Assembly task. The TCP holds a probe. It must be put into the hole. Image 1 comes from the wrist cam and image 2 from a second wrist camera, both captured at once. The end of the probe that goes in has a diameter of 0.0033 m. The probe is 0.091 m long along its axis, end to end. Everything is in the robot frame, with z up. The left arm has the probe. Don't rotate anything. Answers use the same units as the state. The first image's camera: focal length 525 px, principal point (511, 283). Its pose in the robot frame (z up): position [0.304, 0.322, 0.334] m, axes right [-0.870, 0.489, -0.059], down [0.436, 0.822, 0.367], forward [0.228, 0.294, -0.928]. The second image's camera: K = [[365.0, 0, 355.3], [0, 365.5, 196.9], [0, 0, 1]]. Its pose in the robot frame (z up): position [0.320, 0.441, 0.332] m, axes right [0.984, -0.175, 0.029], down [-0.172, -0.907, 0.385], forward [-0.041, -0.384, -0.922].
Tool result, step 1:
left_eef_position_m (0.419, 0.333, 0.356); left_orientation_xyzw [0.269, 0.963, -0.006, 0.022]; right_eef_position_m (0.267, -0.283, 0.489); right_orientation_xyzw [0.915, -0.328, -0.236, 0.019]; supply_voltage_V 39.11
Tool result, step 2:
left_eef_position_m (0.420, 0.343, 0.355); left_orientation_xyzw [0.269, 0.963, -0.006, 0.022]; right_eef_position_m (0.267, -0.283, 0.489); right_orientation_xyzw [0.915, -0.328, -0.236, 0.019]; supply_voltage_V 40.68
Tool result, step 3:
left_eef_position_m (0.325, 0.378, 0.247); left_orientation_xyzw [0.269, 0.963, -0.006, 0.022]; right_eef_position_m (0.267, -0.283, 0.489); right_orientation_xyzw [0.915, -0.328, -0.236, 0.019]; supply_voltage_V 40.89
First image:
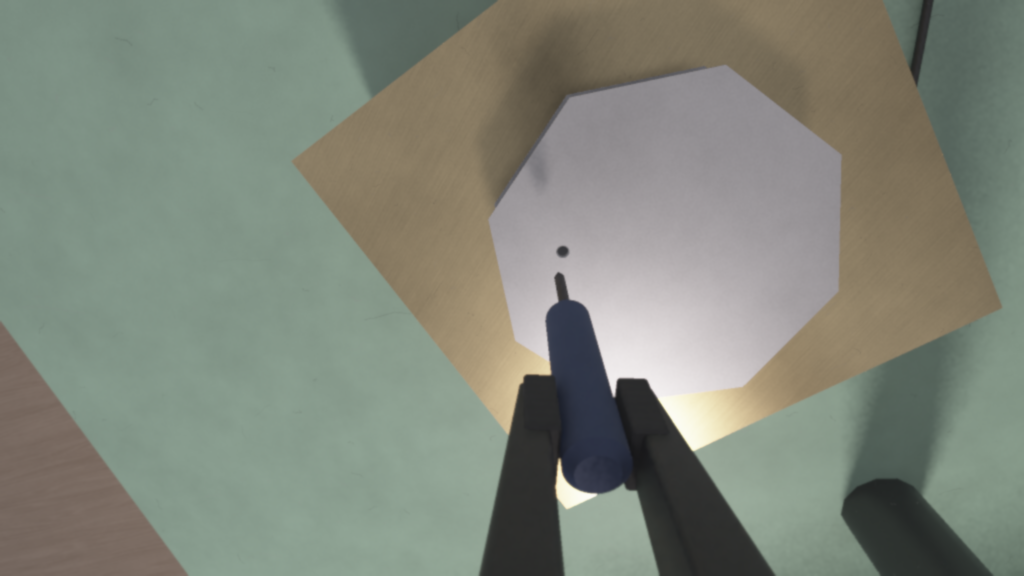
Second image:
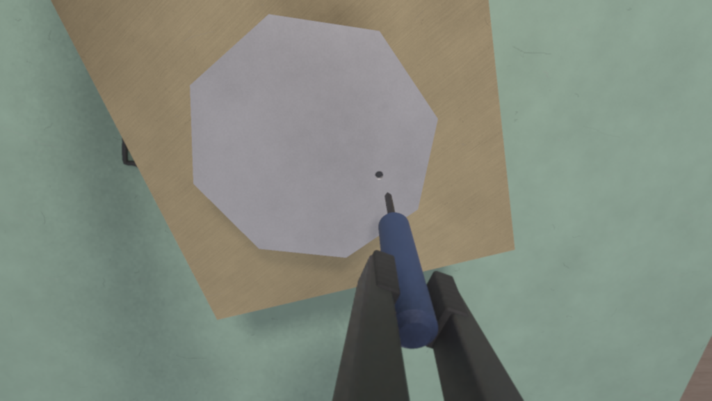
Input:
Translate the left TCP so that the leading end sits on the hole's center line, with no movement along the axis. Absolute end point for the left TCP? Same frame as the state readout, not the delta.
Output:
(0.323, 0.379, 0.247)
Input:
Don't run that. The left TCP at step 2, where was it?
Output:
(0.420, 0.343, 0.355)
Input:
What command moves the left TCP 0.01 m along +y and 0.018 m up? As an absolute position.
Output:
(0.325, 0.388, 0.265)
